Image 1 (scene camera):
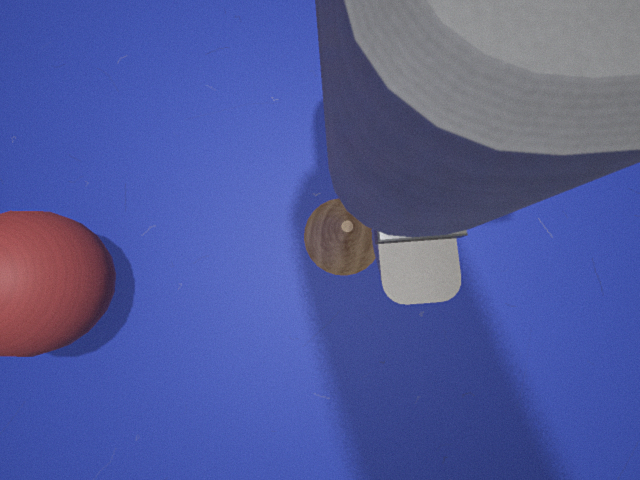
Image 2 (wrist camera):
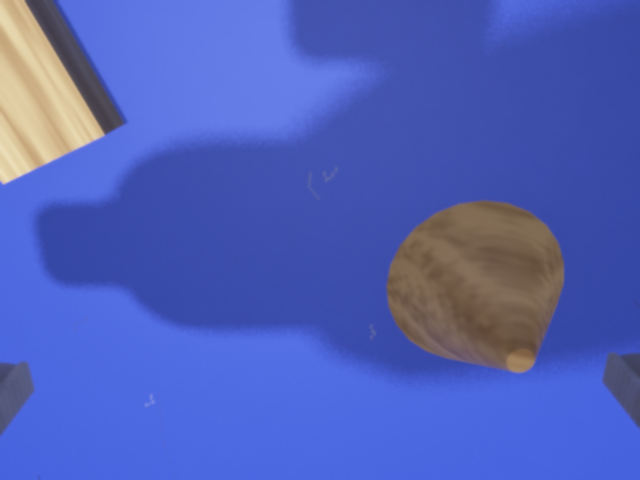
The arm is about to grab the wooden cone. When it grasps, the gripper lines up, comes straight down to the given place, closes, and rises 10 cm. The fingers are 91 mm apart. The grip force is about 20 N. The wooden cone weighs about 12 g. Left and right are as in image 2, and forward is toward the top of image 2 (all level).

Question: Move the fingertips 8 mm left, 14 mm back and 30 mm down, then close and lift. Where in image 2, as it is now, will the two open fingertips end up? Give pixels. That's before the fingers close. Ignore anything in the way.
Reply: (73, 347) and (488, 341)

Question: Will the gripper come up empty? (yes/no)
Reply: yes

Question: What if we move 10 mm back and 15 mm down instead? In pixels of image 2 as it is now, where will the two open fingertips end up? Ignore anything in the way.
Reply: (79, 371) and (556, 363)
